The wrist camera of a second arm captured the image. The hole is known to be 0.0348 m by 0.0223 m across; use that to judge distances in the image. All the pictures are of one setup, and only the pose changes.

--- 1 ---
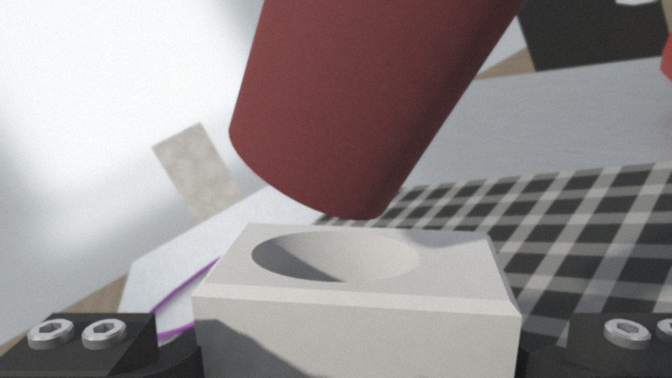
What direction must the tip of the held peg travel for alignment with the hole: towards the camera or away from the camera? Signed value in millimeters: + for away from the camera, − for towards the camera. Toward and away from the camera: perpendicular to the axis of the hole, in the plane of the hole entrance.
3.5
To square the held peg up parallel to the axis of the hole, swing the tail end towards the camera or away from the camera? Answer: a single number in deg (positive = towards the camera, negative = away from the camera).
-26
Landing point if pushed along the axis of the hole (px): [310, 262]

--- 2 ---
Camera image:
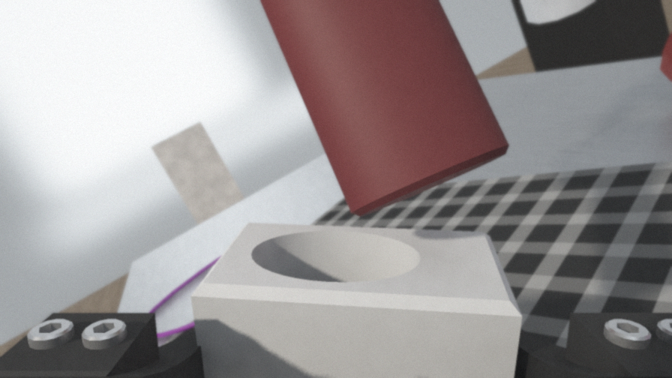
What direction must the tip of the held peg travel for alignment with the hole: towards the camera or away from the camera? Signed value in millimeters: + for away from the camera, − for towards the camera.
0.5
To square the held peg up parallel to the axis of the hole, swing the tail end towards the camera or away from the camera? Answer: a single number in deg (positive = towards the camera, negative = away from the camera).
25
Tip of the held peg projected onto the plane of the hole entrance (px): [428, 258]

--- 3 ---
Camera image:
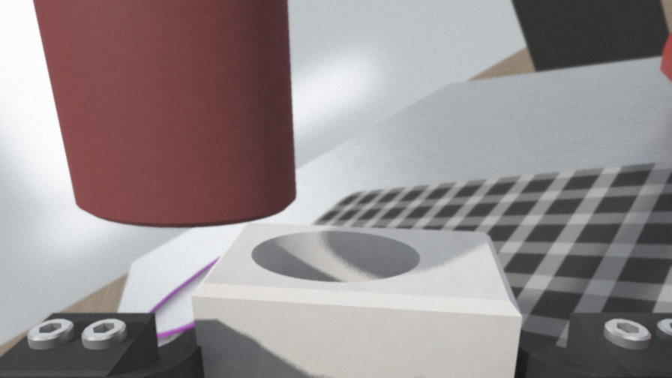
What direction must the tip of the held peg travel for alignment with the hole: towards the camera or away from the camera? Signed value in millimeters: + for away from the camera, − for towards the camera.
18.8
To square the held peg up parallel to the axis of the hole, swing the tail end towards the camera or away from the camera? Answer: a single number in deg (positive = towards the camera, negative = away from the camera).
0
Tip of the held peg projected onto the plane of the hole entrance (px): [202, 319]

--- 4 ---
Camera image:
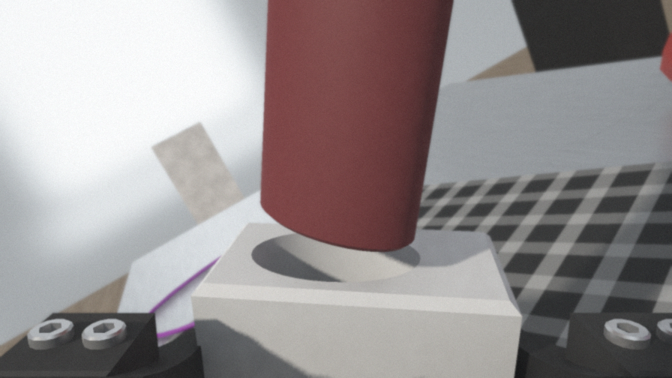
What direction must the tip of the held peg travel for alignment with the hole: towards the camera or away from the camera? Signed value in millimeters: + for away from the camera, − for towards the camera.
4.0
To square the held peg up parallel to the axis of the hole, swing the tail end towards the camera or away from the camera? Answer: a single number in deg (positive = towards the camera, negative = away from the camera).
-1
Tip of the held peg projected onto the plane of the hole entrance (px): [333, 263]

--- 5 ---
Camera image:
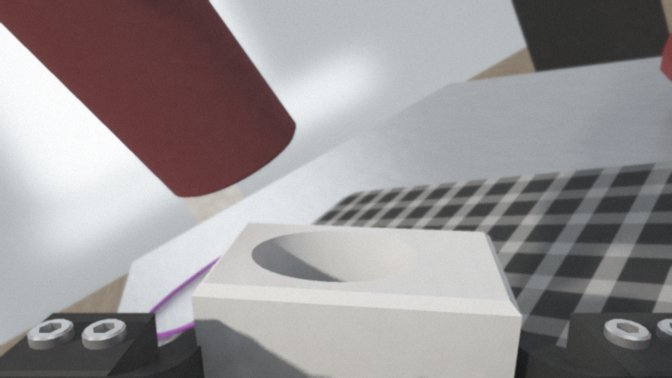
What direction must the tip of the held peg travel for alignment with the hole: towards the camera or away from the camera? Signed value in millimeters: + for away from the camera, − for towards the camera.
-13.2
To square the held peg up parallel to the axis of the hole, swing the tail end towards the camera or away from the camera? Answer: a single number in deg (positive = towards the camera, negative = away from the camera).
-16
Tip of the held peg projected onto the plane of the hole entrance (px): [241, 233]
